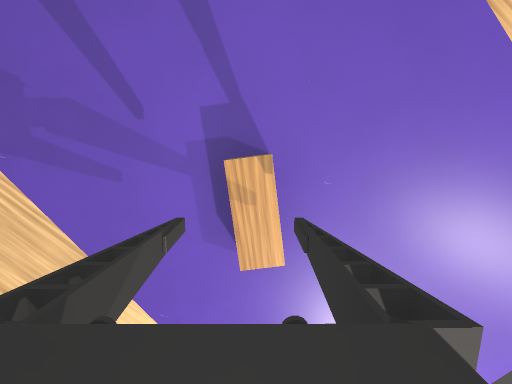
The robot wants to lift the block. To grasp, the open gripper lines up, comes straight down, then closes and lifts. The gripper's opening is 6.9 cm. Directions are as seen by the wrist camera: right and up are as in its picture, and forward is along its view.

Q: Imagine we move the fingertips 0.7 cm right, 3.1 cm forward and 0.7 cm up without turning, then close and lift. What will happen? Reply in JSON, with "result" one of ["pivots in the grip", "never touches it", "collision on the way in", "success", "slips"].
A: {"result": "success"}

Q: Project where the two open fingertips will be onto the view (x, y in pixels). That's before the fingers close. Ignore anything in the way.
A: (206, 209) and (297, 209)

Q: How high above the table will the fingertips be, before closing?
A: 2.7 cm

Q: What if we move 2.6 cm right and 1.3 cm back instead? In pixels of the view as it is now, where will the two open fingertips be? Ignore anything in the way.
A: (224, 227) and (342, 227)

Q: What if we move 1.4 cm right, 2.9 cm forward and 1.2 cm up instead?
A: (215, 203) and (307, 203)

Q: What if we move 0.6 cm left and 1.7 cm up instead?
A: (175, 198) and (284, 198)

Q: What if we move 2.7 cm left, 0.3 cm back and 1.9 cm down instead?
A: (139, 256) and (251, 256)
